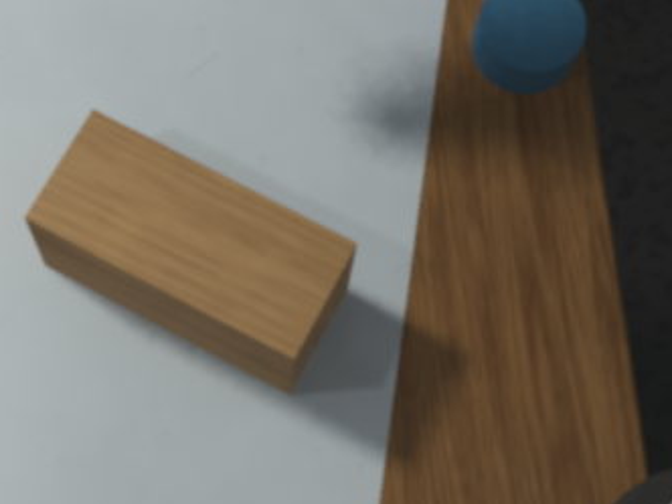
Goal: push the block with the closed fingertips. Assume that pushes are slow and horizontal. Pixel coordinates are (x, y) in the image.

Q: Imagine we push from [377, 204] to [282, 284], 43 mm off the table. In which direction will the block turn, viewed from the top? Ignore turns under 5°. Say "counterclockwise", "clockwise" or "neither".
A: clockwise
